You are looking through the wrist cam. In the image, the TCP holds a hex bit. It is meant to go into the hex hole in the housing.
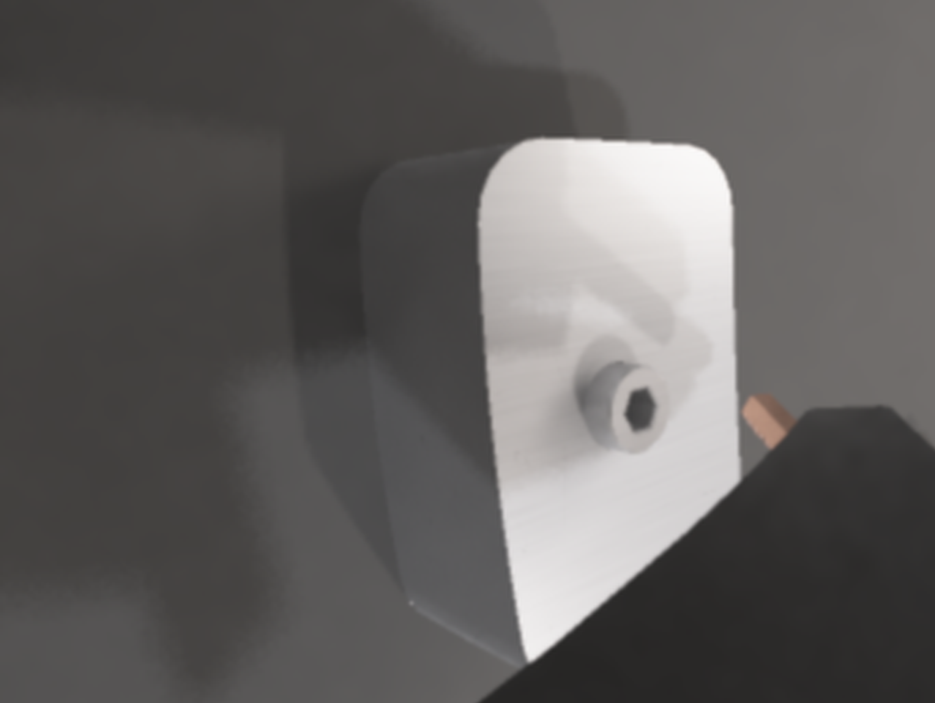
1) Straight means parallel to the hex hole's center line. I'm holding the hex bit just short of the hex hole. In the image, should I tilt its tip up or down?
Down
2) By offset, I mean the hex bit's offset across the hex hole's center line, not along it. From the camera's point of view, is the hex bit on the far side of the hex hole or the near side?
The far side
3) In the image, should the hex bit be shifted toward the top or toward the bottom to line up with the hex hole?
Toward the bottom
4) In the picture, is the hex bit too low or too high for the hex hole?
It's too high in the picture.
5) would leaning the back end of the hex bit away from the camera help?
yes
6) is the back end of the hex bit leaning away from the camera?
no
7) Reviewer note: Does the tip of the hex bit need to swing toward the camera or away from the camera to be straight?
The tip needs to swing 28° toward the camera.
